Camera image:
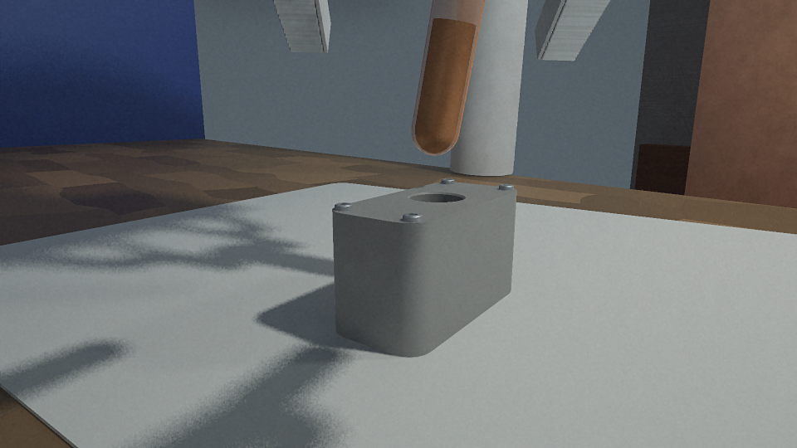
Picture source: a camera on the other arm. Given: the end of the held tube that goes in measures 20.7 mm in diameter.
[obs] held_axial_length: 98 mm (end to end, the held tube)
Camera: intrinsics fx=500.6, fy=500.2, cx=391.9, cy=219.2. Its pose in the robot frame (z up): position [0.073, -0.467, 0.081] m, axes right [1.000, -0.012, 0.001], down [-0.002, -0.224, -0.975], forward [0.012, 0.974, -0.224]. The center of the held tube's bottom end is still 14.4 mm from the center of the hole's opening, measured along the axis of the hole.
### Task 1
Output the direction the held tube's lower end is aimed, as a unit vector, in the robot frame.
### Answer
[-0.15, 0.05, -0.99]

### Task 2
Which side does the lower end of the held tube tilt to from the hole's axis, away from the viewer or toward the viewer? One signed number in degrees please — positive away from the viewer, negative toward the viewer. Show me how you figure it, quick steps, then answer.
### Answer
If it were straight, the held tube would be seen about 84° from end-on
It's seen about 82° from end-on
Its back end leans 84 - 82 = 2° toward the viewer, so its lower end points away from the viewer
Answer: 2

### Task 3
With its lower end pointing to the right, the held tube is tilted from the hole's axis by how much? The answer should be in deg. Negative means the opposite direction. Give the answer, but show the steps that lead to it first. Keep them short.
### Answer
Lower end at (430, 154)
50 mm back along its center line: (452, 33)
If it were straight, that would be at (433, 32)
The difference has a component of 19.5 px to the right
At about 2.45 px/mm, that's 19.5 / 2.45 = 8.0 mm
Its back end leans asin(8.0 / 50) = 9° that way, so its lower end points to the left
Answer: -9

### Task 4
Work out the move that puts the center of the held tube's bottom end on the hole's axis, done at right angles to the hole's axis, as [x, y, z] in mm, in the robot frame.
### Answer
[0.4, -23.6, 0.0]

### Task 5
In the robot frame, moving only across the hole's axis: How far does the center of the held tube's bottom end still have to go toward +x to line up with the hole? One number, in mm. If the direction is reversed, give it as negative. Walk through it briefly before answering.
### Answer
Move to the right ≈ 2.6 mm, along [1.00, -0.09, 0.00]
Move away from the viewer ≈ -23.5 mm, along [0.09, 1.00, 0.00]
x: 2.6 × 1.0 + -23.5 × 0.09 = 0.5 mm
Answer: 0.5

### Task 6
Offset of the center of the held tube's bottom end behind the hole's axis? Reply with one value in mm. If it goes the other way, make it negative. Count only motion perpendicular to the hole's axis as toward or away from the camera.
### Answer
23.5

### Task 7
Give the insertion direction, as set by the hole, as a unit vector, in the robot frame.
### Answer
[0.00, 0.00, -1.00]
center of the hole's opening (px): (436, 196)
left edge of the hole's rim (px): (409, 196)
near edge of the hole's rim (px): (436, 202)
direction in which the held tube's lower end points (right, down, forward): [-0.16, 0.95, 0.27]
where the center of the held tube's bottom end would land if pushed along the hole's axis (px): (430, 187)
